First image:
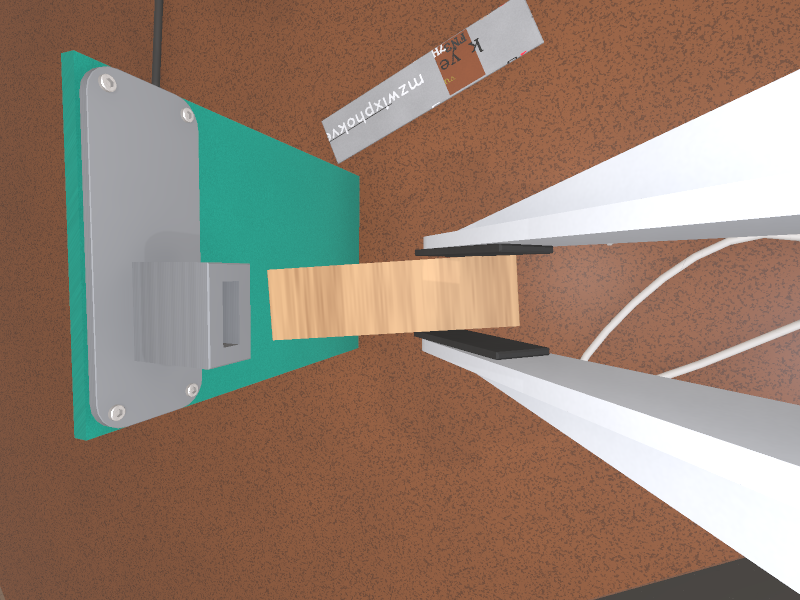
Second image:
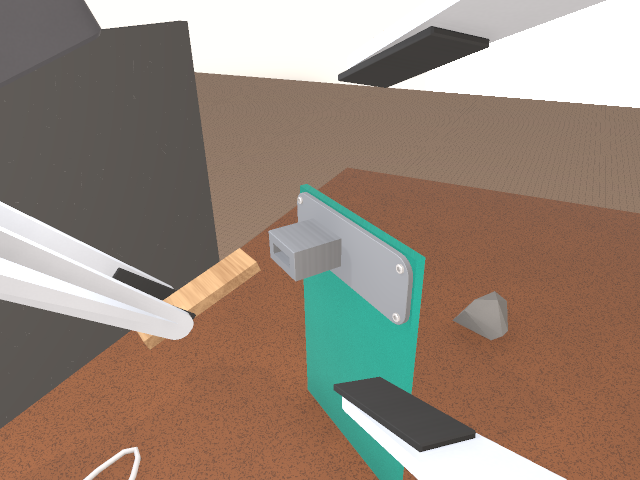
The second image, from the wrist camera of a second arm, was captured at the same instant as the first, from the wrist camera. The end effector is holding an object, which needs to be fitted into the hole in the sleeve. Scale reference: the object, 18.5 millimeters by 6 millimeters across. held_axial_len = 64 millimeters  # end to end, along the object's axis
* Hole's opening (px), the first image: [231, 313]
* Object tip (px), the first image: [273, 304]
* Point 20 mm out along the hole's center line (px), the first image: [287, 317]
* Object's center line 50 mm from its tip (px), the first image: [461, 292]
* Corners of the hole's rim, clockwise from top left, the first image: [222, 281], [238, 281], [239, 344], [223, 347]
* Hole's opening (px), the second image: [281, 255]
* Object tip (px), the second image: [250, 258]
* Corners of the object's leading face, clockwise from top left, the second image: [239, 247], [256, 261], [260, 270], [243, 256]
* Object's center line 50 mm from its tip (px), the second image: [166, 317]
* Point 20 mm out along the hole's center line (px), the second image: [247, 265]
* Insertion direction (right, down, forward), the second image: [0.85, -0.26, 0.45]
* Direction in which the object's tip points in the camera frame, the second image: [0.76, -0.56, 0.33]
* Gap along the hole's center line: 19.8 mm
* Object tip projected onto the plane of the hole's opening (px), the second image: [284, 248]
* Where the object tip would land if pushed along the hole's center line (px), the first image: [215, 301]
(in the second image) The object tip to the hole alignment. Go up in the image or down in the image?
Down
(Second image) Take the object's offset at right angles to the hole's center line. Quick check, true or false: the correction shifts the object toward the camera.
False
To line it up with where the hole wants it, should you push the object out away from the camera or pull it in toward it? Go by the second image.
Push out
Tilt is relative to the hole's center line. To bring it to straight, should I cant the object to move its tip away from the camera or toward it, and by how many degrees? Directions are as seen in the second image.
Tip away from the camera, 6°
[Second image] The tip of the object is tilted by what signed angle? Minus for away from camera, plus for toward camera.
+6°
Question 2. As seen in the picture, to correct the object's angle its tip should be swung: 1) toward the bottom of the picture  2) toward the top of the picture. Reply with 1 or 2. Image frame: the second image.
1
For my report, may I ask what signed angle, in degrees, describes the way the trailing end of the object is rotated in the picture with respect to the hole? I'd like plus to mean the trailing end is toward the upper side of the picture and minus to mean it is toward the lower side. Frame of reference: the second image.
-18°
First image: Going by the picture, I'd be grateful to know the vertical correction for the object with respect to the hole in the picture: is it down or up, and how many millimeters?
Down, 3.2 mm
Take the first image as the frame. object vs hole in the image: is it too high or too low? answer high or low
high
